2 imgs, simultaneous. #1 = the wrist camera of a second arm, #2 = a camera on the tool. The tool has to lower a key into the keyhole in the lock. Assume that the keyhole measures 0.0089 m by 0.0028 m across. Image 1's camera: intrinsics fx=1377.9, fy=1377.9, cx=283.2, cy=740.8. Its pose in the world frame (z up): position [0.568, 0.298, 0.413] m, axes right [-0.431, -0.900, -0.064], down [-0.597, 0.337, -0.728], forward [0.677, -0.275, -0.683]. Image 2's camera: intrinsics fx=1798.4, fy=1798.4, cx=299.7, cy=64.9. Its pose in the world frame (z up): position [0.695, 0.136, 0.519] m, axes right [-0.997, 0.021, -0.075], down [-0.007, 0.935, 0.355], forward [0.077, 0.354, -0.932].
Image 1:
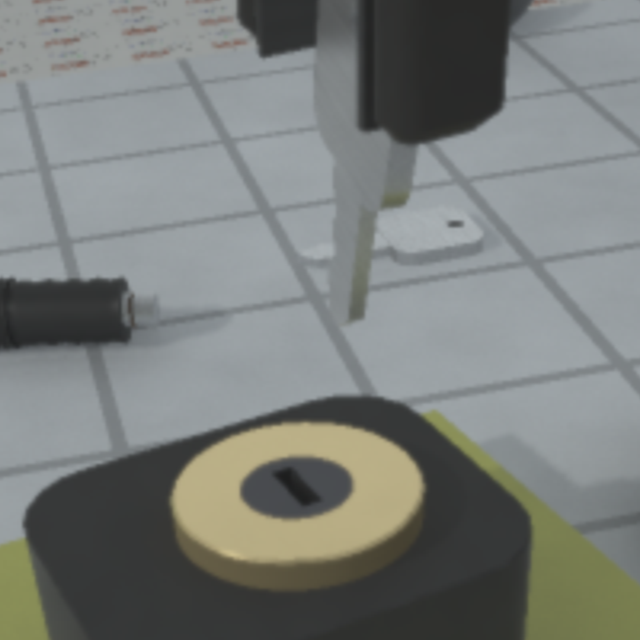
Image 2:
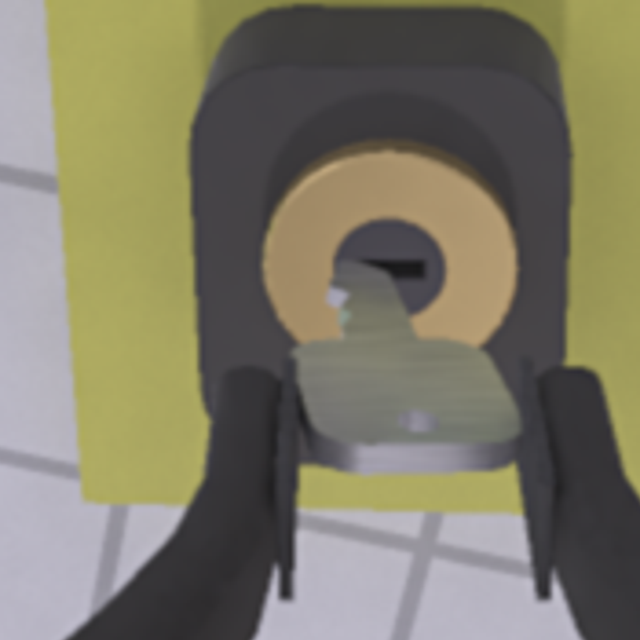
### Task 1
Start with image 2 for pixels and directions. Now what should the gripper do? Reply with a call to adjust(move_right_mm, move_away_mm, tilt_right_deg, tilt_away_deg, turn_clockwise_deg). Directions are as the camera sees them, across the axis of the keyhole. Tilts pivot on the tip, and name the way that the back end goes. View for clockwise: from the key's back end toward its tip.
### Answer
adjust(5.1, 8.7, -14, 2, -6)
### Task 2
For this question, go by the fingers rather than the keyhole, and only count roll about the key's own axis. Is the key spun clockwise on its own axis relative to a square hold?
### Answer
yes
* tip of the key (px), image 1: (341, 318)
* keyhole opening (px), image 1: (296, 486)
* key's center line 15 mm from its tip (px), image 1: (353, 206)
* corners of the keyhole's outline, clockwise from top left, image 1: (271, 473), (291, 467), (323, 500), (302, 507)
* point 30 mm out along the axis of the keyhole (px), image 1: (281, 251)
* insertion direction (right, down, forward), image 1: [0.06, 0.73, 0.68]
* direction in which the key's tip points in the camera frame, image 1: [-0.05, 0.57, 0.82]
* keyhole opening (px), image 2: (389, 269)
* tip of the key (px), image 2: (346, 269)
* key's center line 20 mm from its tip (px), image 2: (382, 355)
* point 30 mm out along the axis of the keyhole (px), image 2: (381, 397)
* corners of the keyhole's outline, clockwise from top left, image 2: (353, 258), (425, 260), (425, 280), (353, 279)
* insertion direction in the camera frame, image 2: [0.07, -0.35, 0.93]
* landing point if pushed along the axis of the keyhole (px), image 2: (353, 202)
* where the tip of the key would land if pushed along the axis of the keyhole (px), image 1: (346, 450)
